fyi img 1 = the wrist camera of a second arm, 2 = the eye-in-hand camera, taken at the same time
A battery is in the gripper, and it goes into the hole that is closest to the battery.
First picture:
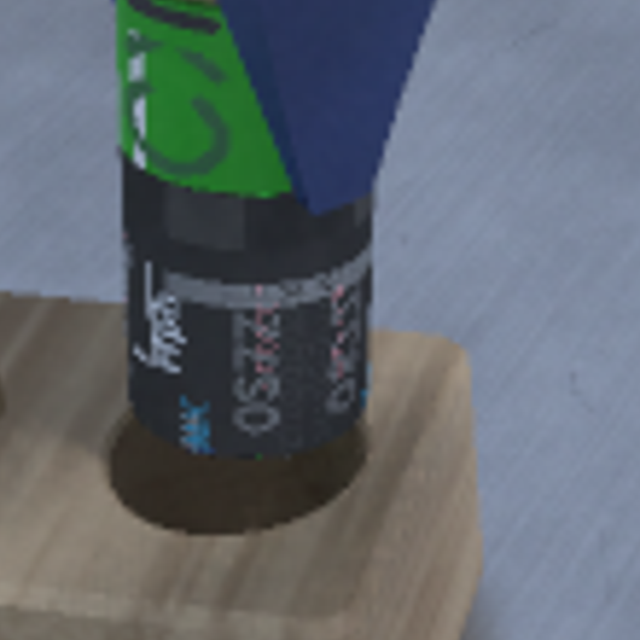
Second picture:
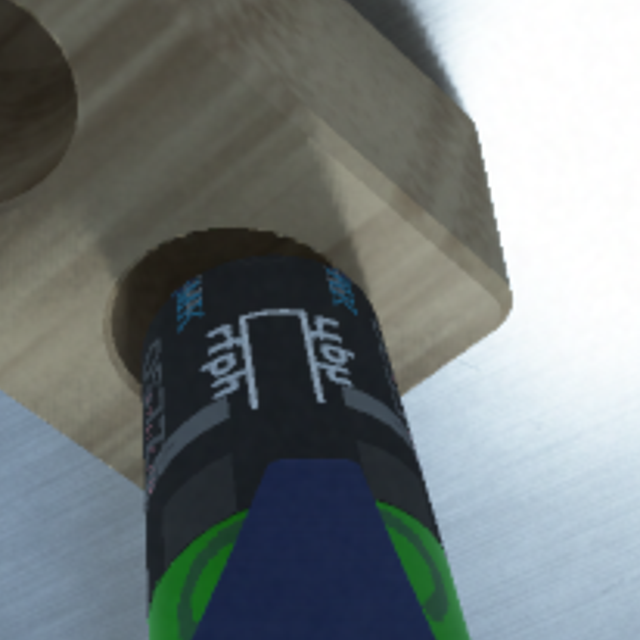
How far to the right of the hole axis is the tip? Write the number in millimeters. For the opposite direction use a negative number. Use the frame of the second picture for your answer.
3
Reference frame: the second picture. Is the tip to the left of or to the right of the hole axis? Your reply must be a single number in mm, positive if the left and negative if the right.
-3
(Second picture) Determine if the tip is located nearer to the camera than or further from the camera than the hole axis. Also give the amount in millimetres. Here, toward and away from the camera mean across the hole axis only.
2 mm nearer
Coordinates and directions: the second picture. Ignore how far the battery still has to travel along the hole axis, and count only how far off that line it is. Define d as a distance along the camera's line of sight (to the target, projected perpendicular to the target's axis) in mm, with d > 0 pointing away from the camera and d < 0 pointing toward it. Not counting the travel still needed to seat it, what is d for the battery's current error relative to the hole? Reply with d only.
-2
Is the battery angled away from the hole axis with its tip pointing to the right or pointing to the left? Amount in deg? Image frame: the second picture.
8.4° left
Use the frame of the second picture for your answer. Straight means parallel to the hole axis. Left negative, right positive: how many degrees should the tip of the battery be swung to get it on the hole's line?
8.4°
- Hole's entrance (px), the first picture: [235, 447]
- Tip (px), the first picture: [249, 397]
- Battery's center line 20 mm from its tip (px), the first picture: [249, 234]
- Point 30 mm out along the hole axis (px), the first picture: [200, 217]
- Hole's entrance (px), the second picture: [235, 333]
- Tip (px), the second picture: [262, 351]
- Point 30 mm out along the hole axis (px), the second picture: [216, 577]
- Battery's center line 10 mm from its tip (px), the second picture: [273, 422]
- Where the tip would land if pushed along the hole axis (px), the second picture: [263, 322]
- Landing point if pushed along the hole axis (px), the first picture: [253, 429]
